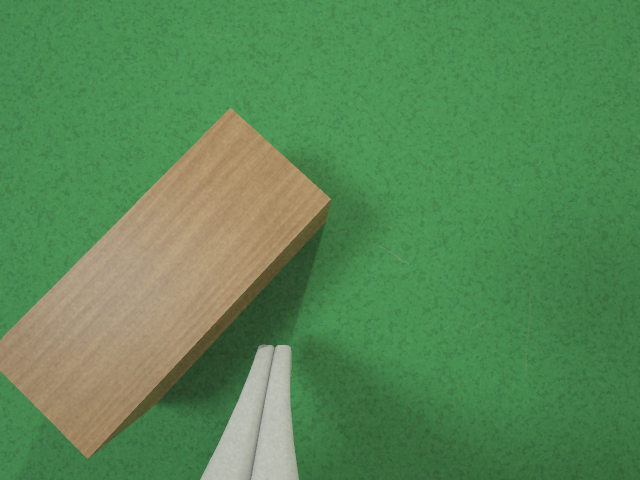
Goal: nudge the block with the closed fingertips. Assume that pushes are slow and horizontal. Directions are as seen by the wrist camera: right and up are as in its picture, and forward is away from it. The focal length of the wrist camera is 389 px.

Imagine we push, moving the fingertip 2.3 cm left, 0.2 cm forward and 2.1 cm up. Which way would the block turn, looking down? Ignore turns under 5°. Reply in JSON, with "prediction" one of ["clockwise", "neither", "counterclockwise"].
{"prediction": "neither"}

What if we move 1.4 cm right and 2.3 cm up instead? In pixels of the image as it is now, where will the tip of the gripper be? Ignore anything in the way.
(325, 271)
